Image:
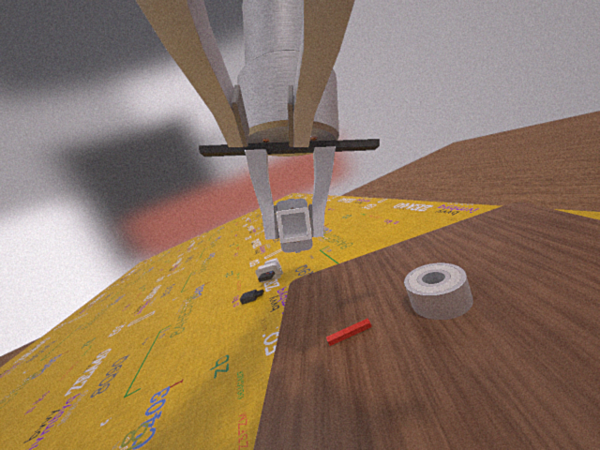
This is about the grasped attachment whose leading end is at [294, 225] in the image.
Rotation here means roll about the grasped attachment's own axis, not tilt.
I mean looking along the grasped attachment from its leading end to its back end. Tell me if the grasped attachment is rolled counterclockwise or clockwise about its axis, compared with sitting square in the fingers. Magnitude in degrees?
counterclockwise, 5.0°
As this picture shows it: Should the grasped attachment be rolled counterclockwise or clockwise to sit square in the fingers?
clockwise
